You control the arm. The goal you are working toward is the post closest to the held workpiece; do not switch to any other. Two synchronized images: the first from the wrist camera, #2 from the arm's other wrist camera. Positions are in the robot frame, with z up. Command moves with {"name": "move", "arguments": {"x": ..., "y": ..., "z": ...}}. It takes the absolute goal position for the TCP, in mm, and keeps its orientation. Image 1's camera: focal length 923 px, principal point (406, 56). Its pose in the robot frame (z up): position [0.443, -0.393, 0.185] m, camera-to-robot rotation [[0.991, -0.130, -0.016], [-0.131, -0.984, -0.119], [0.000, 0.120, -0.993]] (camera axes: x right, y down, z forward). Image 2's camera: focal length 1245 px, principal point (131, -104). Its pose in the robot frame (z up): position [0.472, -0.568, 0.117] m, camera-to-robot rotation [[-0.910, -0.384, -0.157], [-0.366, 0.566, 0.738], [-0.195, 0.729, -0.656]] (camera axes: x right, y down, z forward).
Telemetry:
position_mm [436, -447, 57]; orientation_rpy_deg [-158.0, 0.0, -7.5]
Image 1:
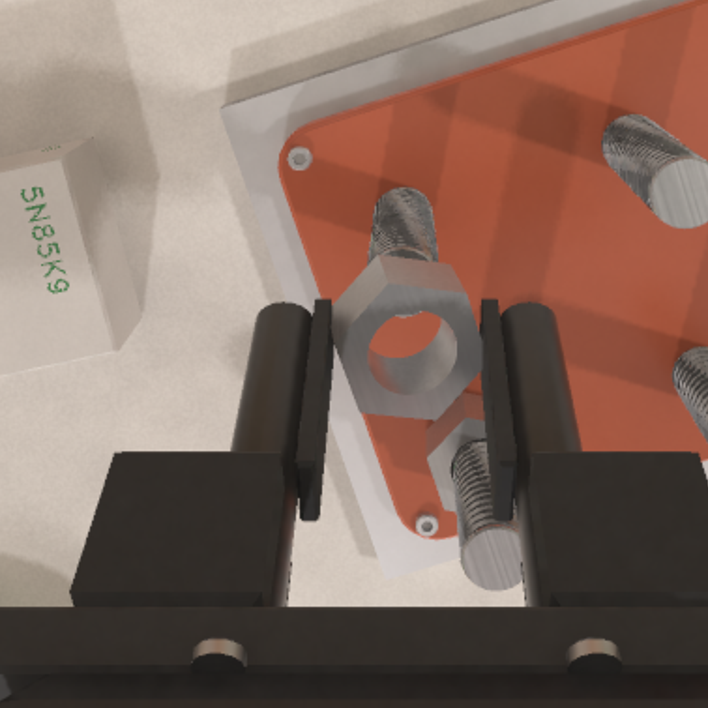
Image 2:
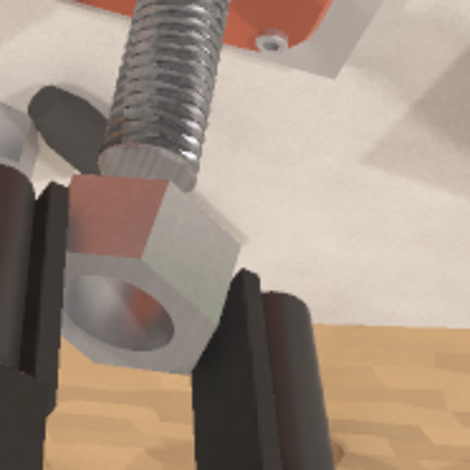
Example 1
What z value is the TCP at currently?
57 mm
